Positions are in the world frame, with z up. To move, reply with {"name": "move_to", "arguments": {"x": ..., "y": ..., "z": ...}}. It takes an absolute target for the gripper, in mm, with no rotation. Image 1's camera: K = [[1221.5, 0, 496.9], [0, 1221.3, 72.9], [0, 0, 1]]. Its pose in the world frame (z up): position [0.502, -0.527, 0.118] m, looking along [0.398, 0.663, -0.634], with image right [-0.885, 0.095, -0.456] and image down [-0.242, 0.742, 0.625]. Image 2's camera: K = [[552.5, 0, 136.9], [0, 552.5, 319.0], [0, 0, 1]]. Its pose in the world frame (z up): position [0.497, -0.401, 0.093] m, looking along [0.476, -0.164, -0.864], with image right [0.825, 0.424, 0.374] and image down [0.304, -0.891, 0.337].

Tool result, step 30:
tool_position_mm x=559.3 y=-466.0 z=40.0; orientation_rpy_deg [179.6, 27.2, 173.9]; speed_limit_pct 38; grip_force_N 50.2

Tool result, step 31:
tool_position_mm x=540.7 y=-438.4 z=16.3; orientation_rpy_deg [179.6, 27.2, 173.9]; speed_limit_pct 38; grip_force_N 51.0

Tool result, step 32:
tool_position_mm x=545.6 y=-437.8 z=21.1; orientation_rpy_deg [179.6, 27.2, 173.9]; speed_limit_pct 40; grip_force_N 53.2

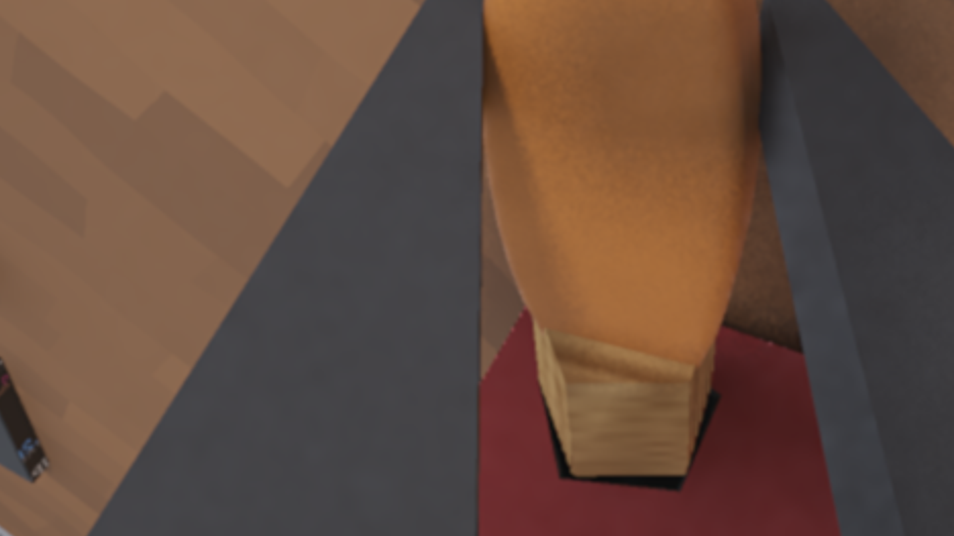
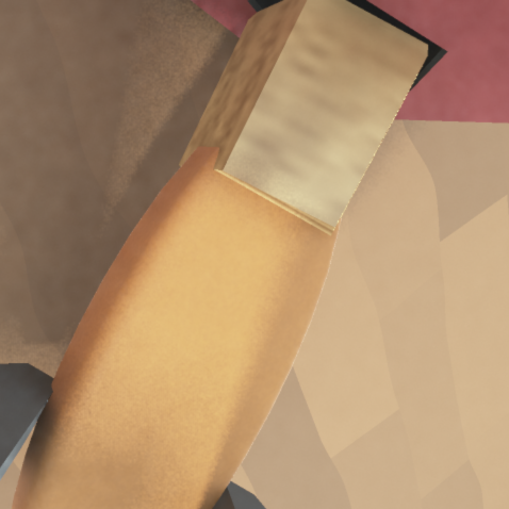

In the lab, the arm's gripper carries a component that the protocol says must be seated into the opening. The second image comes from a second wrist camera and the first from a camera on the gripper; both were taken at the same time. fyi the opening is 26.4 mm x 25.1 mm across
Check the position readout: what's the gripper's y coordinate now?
-437.8

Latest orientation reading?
[179.6, 27.2, 173.9]

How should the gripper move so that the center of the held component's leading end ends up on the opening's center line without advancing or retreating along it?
{"name": "move_to", "arguments": {"x": 545.6, "y": -437.8, "z": 21.3}}

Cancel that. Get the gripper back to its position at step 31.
{"name": "move_to", "arguments": {"x": 540.7, "y": -438.4, "z": 16.3}}
